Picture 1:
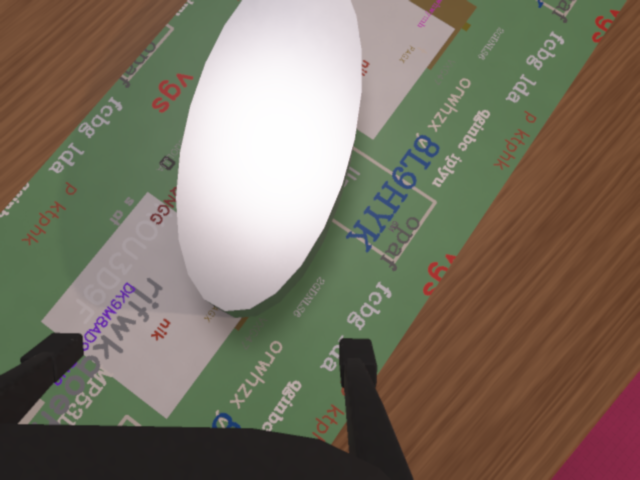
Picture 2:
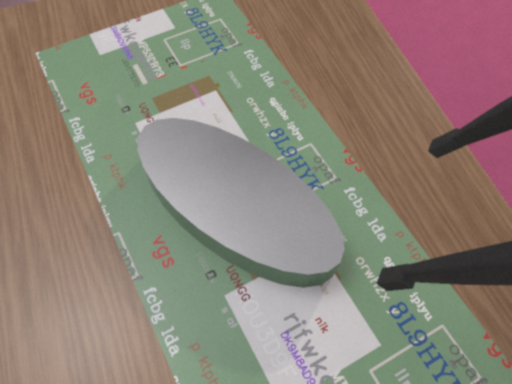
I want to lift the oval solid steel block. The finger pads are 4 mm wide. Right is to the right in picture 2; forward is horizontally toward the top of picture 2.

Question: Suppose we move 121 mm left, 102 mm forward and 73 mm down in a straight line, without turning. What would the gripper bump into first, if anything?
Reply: Nothing
